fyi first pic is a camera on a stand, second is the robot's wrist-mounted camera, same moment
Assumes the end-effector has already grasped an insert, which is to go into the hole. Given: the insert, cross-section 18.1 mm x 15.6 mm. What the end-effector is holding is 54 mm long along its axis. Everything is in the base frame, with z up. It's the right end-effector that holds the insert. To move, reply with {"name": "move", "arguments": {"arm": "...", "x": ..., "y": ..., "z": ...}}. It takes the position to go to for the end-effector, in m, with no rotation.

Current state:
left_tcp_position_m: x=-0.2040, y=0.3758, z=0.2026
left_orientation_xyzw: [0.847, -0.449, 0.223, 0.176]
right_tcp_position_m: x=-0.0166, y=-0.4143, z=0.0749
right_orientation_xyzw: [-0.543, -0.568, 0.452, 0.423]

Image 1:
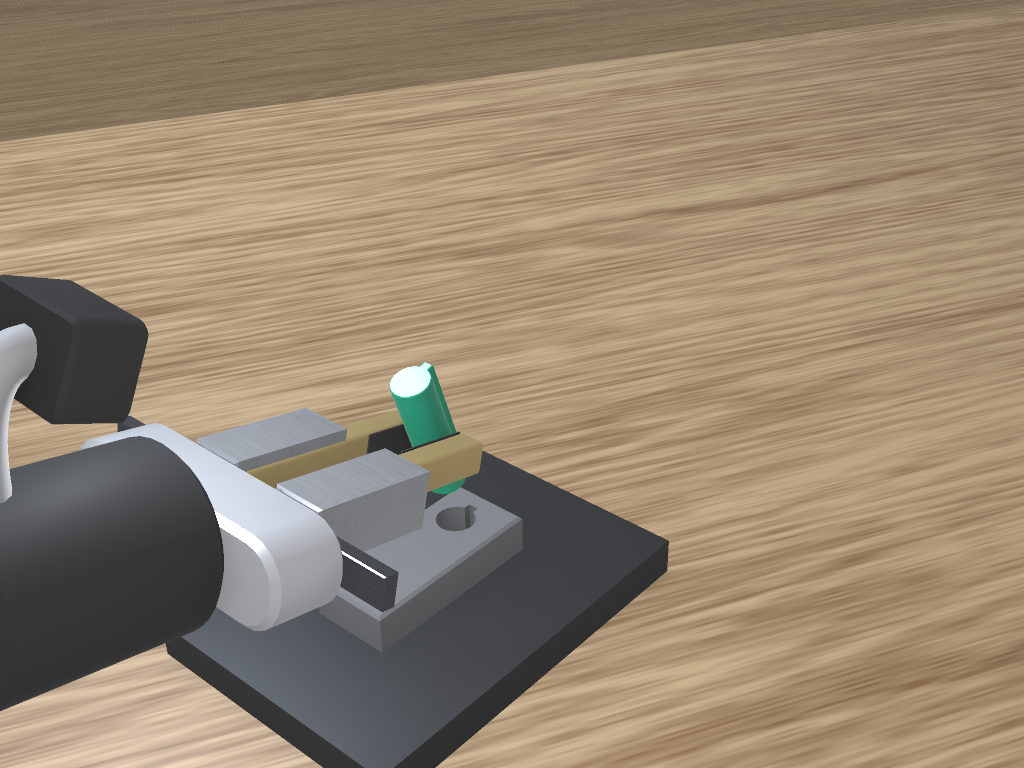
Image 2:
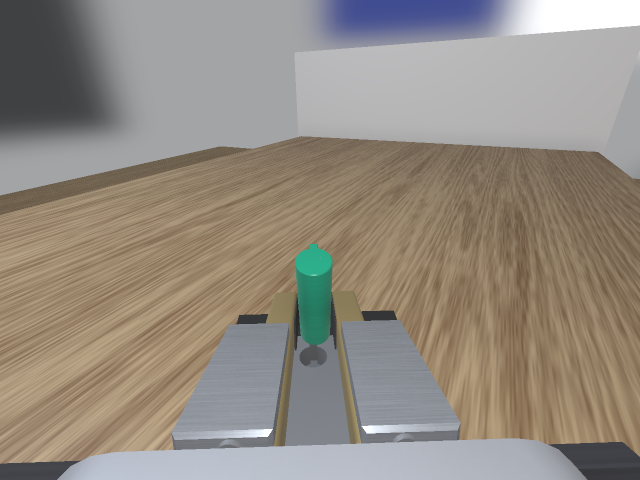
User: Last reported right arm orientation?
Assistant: [-0.543, -0.568, 0.452, 0.423]

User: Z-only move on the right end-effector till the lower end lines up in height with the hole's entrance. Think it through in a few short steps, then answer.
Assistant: Now at x=-0.0166, y=-0.4143, z=0.0749
Move by x=0.0000, y=0.0000, z=-0.0234
x: -0.0166 + 0.0000 = -0.0166
y: -0.4143 + 0.0000 = -0.4143
z: 0.0749 - 0.0234 = 0.0515
Answer: {"name": "move", "arguments": {"arm": "right", "x": -0.0166, "y": -0.4143, "z": 0.0515}}
